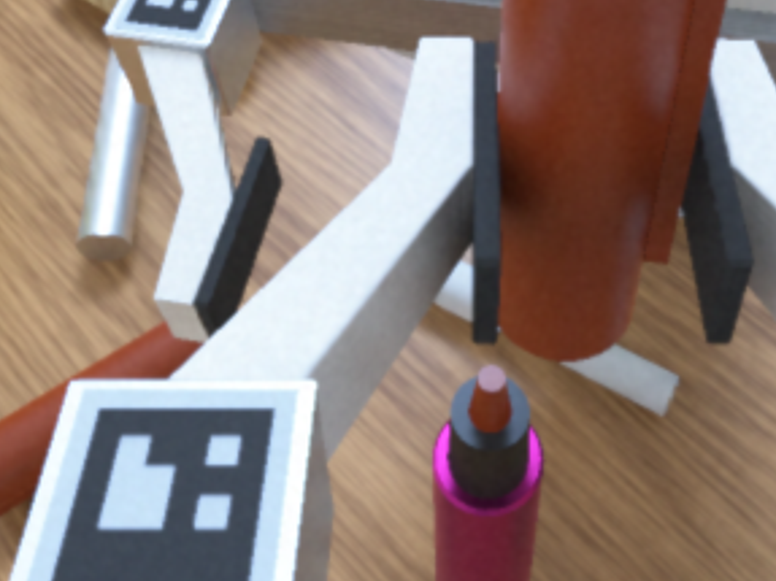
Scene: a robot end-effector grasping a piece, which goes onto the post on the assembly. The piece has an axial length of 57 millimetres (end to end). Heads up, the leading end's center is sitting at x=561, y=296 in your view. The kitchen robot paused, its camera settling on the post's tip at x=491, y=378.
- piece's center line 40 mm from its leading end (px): x=592, y=41
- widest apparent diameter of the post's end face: 27 px
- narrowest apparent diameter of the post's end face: 26 px
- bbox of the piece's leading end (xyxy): [489, 236, 633, 363]
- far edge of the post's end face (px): x=492, y=365
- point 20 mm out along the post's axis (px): x=495, y=292
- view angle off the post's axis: 28 degrees
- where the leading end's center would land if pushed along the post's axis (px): x=549, y=401
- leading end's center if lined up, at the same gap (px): x=496, y=272
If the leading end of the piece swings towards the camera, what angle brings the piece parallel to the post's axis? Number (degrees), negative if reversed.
-1
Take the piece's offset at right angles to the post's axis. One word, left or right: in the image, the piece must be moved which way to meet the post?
left
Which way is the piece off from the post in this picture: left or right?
right
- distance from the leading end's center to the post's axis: 7.9 mm
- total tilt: 1 degree
